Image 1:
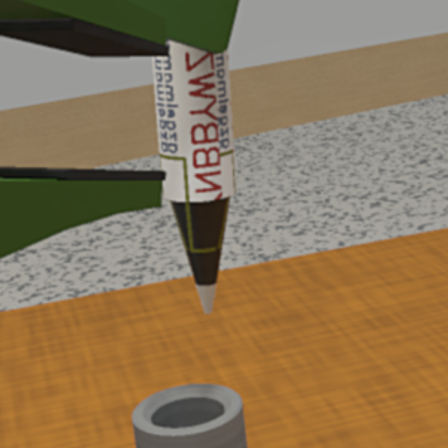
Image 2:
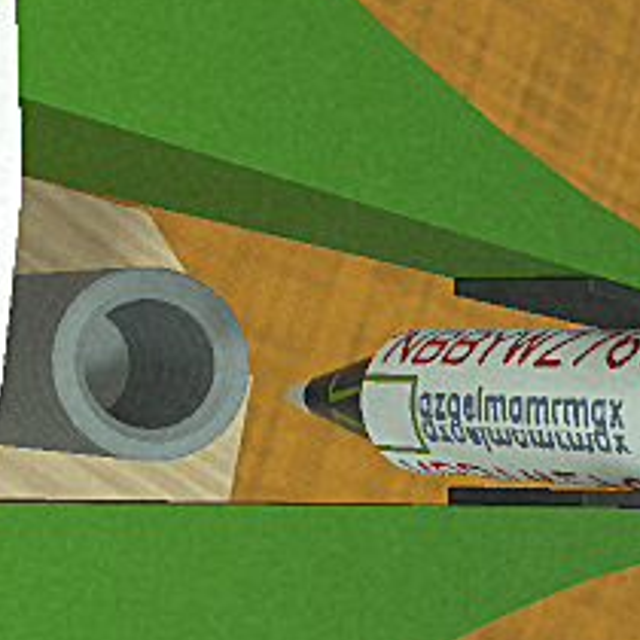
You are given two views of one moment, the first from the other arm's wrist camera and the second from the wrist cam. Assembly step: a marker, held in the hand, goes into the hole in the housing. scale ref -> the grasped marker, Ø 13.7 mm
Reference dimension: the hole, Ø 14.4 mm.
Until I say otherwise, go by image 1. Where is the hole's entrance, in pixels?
(187, 406)
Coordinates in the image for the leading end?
(208, 312)
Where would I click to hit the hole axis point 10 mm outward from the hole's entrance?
(181, 359)
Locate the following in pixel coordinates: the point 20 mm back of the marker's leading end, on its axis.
(201, 210)
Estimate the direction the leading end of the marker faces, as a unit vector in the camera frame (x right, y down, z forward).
[0.05, 0.98, 0.20]
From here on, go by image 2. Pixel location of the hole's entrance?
(157, 364)
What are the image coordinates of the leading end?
(290, 394)
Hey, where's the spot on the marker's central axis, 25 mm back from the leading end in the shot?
(434, 400)
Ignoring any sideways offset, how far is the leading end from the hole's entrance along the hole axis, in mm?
19 mm
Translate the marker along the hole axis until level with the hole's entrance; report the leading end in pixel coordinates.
(206, 391)
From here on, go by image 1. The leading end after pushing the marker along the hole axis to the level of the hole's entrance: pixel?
(218, 402)
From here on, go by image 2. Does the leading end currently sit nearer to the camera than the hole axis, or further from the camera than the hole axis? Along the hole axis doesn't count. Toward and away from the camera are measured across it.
further
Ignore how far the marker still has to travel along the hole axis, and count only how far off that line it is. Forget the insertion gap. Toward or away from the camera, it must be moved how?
Toward the camera
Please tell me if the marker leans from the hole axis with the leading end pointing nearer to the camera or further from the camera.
nearer
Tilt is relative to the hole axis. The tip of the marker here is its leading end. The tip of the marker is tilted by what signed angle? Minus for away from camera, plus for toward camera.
+3°
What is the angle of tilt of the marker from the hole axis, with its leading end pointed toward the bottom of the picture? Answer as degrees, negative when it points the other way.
0
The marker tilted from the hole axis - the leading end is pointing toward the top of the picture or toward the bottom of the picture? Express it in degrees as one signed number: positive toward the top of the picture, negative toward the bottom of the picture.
0
